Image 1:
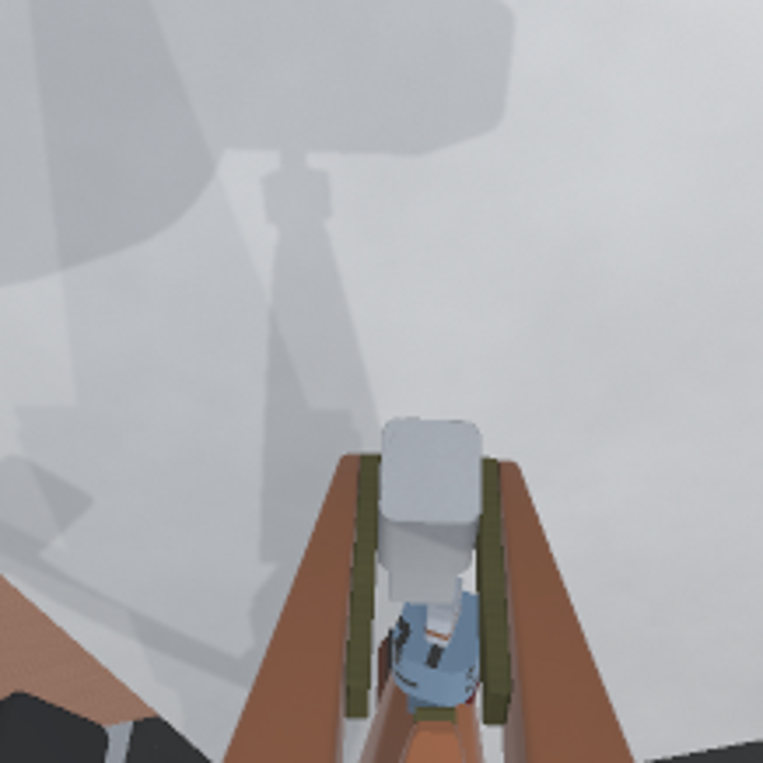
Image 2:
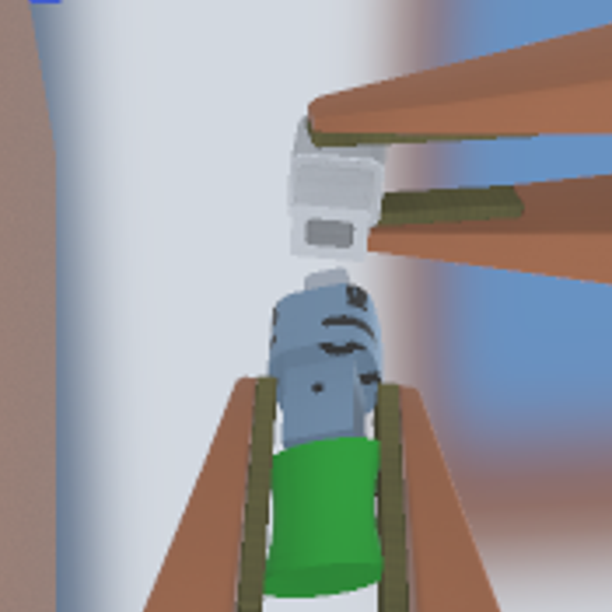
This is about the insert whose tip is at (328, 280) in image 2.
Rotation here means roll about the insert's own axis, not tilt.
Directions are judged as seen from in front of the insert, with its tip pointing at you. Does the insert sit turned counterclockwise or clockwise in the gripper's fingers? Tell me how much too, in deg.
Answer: Clockwise, 18 deg
